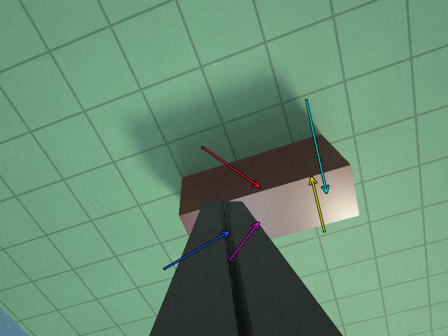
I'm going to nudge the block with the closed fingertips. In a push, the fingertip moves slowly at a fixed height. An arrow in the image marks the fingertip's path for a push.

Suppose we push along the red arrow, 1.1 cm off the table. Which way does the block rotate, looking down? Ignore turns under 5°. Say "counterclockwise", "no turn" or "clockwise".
counterclockwise
